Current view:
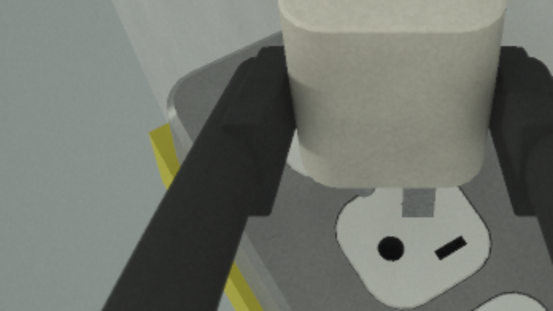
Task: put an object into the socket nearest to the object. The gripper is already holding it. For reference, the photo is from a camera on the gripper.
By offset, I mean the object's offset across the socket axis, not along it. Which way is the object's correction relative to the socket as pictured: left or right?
Right
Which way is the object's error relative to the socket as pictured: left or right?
Left
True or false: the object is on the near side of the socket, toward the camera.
False
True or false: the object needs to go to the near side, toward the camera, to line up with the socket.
True
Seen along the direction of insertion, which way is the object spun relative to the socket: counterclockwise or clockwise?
It's spun clockwise.
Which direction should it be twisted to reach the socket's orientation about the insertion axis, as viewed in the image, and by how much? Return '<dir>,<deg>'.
counterclockwise,34
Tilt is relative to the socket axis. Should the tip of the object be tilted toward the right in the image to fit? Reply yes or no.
no
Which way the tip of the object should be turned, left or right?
It should be turned to the left.
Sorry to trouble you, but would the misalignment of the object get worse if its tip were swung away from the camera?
No
